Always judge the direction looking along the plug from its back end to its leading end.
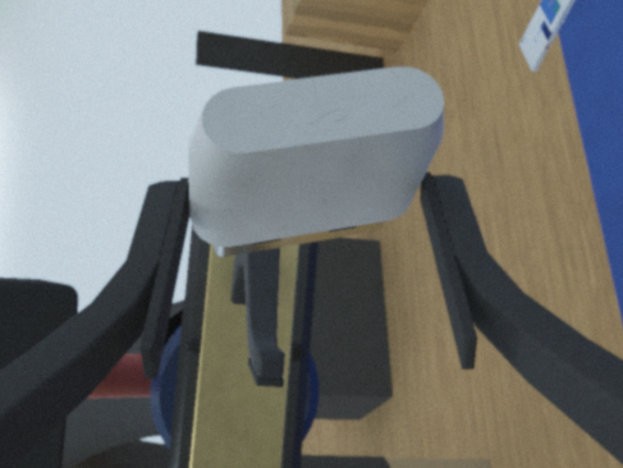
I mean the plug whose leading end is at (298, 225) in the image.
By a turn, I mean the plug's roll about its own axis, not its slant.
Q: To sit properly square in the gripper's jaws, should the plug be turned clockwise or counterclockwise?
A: clockwise
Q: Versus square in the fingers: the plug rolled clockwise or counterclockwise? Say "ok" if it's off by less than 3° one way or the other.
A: counterclockwise
